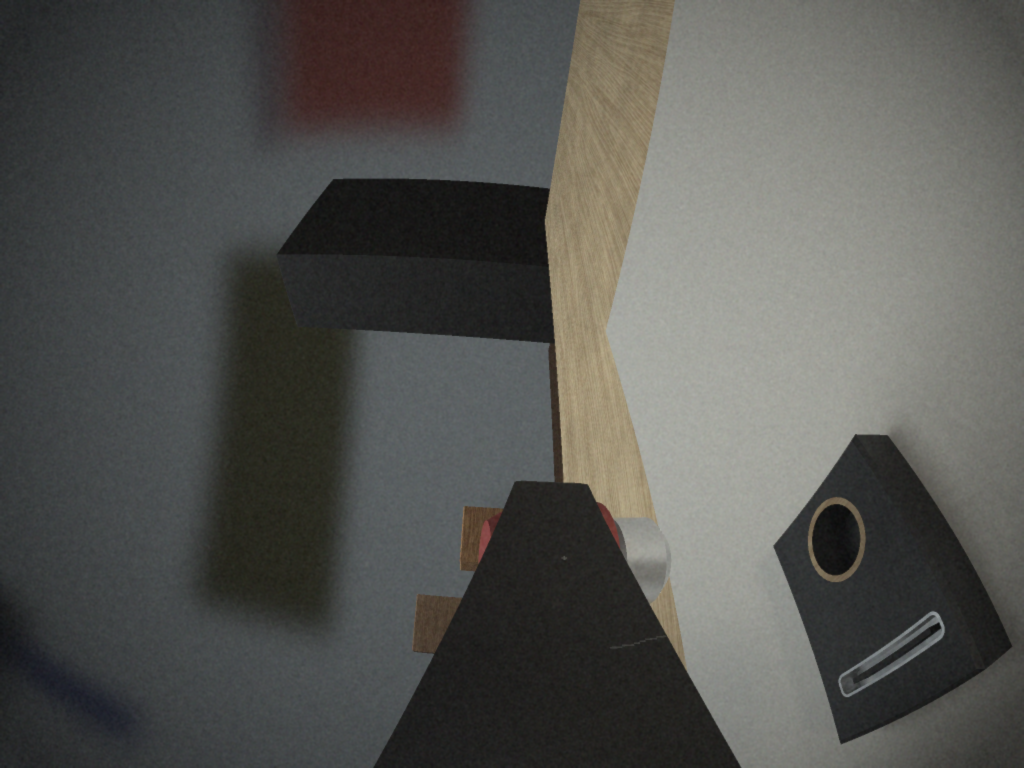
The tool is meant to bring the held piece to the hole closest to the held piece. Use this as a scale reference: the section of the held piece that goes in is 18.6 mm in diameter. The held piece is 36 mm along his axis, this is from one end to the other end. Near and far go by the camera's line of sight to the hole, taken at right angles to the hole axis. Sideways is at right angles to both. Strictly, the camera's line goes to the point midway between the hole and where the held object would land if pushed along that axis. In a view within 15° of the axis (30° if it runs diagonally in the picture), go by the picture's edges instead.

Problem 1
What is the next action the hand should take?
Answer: Swing the held piece's tail end 7.0 degrees farther from the camera, pivoting on its leading end. Shift the held piece 1 mm up in the image and 1 mm closer to the camera. Then slide it straight in.
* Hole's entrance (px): (835, 539)
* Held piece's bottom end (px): (655, 560)
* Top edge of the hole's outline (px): (832, 504)
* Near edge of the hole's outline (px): (860, 535)
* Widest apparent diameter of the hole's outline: 71 px
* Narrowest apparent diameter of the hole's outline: 48 px
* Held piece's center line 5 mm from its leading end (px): (634, 561)
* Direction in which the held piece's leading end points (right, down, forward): [0.98, 0.10, 0.18]
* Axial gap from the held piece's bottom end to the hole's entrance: 53 mm
